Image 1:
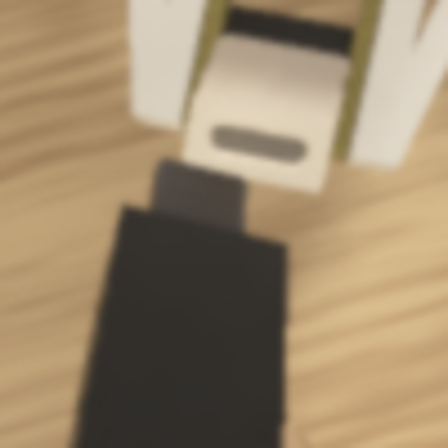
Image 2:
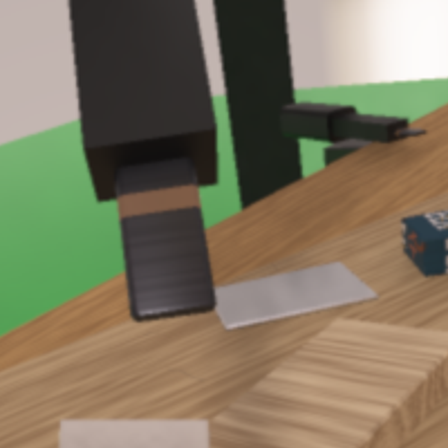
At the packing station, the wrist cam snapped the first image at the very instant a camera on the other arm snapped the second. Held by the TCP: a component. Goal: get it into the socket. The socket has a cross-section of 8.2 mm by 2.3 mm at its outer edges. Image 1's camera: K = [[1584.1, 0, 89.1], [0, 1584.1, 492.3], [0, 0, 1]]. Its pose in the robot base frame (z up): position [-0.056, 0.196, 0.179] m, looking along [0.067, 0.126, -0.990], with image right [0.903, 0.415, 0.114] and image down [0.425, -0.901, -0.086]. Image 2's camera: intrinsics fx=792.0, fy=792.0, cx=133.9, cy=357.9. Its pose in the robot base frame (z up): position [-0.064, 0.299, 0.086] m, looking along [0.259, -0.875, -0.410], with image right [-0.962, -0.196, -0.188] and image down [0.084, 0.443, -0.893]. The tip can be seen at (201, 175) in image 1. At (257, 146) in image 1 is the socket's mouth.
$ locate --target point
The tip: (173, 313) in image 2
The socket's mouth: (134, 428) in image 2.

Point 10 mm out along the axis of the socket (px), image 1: (241, 195)
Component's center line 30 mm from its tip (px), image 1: (175, 402)
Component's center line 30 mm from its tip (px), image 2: (136, 40)
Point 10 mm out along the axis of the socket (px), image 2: (134, 315)
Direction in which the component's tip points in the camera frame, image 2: [0.11, 0.92, -0.37]
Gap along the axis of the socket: 10 mm
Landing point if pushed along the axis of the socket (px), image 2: (175, 425)
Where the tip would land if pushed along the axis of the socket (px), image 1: (219, 127)
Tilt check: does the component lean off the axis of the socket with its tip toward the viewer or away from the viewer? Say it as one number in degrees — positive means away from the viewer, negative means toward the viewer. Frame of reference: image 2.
-3
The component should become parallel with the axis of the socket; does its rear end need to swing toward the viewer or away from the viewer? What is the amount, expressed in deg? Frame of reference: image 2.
Toward, 3°
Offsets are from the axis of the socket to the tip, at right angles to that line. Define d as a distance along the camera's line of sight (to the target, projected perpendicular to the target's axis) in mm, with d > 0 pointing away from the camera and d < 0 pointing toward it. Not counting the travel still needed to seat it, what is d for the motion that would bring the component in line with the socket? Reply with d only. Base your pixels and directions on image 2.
1
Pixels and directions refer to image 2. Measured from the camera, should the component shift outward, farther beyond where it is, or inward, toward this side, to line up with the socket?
Outward
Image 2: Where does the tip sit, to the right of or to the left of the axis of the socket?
Right
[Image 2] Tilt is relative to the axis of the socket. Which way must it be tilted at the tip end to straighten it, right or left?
left
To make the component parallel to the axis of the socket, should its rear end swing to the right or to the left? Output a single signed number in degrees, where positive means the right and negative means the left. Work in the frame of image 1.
-6
